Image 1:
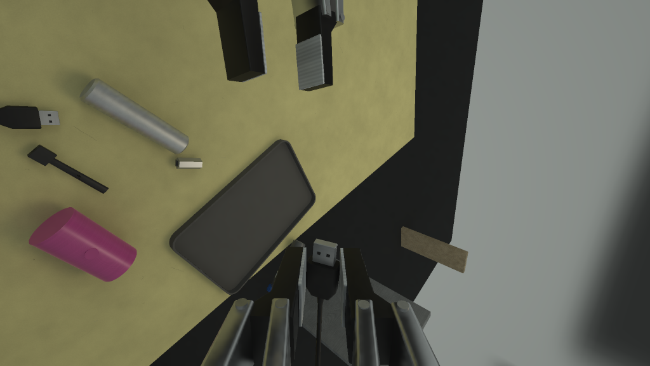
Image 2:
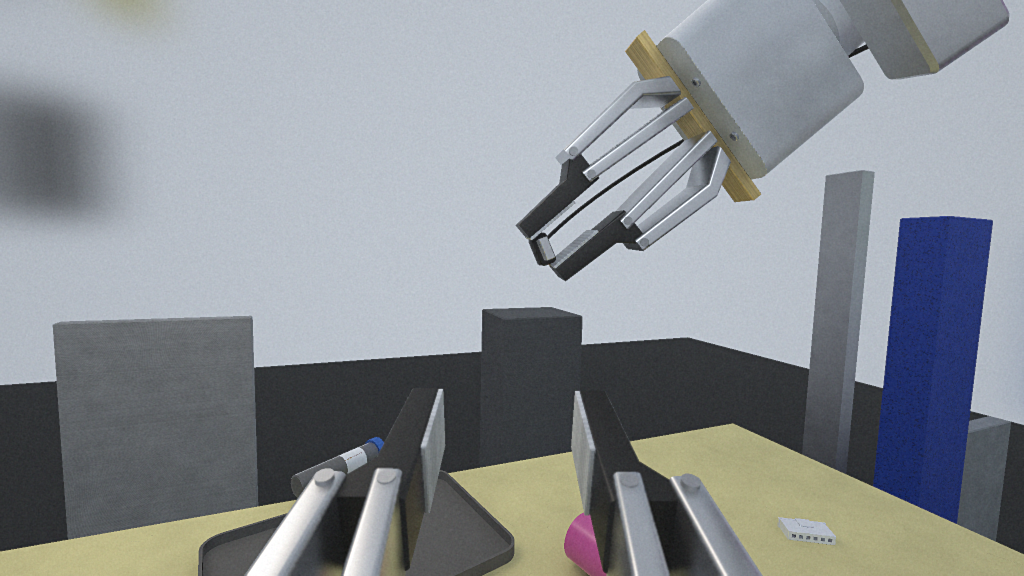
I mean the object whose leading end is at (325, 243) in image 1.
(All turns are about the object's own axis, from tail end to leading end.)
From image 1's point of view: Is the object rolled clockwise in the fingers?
yes
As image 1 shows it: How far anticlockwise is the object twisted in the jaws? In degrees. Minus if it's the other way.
-18
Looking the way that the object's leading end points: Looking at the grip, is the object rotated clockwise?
no
